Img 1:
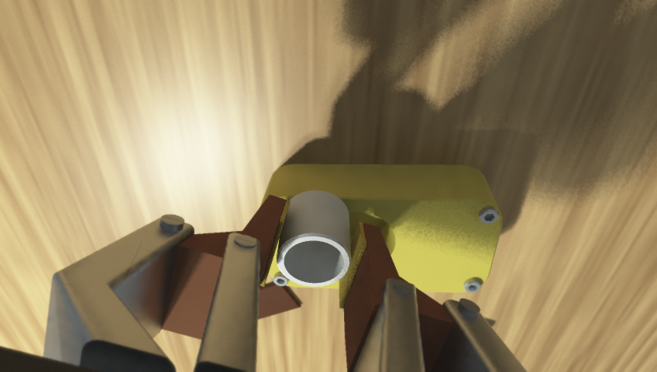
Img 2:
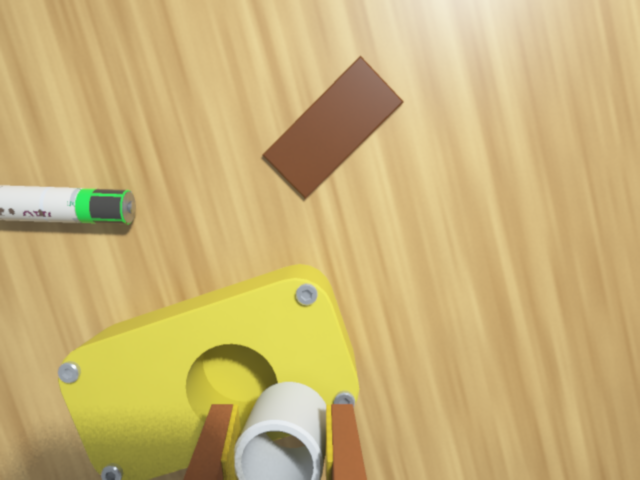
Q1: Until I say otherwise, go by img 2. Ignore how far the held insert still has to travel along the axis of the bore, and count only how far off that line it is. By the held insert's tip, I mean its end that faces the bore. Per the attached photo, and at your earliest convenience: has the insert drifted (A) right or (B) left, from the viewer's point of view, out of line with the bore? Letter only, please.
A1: A
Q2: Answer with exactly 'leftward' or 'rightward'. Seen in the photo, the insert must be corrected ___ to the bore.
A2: leftward
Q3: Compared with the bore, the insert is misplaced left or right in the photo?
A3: Right
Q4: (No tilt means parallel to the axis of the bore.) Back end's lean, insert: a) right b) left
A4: b
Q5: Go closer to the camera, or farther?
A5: Closer.
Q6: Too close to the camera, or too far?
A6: Too far.
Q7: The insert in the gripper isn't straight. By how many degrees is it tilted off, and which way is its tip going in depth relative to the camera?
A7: 2°, tip toward the camera
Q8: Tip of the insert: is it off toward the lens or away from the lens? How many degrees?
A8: Toward the lens, 2°
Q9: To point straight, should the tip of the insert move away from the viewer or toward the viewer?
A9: away
